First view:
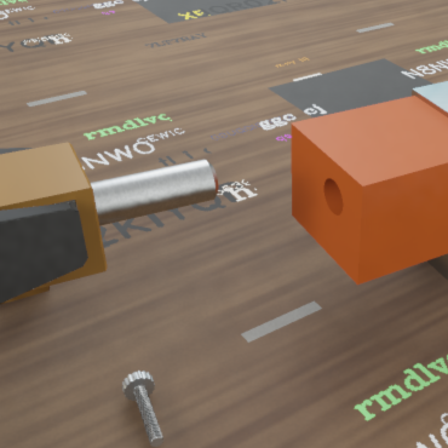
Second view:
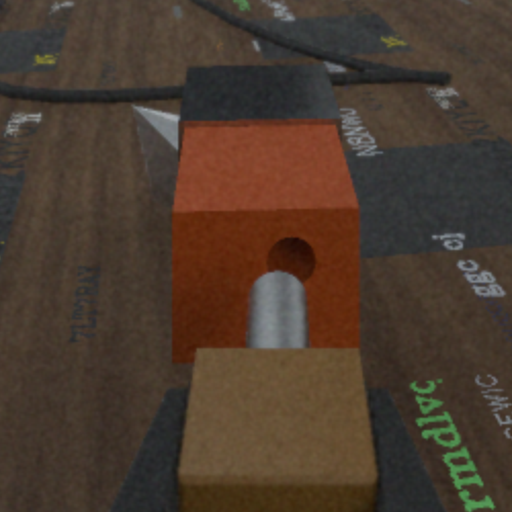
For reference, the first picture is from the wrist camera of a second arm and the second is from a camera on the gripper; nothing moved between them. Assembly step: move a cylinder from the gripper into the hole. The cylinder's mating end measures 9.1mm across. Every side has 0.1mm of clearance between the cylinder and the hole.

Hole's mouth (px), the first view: [333, 196]
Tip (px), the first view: [213, 178]
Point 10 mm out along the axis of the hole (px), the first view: [296, 207]
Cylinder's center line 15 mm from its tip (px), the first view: [145, 193]
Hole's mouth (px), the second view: [291, 261]
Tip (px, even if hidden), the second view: [277, 297]
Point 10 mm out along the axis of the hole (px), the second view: [295, 293]
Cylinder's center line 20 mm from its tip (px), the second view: [277, 389]
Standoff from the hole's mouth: 28.7 mm
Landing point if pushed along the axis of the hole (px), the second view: [270, 205]
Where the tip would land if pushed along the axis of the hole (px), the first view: [326, 150]
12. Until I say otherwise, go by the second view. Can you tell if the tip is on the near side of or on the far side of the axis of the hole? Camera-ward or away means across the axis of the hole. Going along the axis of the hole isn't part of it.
Near side
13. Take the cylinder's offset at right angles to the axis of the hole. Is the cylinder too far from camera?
No
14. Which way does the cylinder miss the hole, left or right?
left
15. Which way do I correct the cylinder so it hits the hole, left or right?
right
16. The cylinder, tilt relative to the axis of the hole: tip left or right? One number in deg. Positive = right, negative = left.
3
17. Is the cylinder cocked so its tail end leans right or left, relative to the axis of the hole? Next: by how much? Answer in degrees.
3 deg left
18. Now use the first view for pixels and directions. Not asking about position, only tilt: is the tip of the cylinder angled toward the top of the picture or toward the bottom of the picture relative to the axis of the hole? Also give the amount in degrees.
2 deg down
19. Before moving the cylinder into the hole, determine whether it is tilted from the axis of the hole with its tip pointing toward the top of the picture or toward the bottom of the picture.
Down
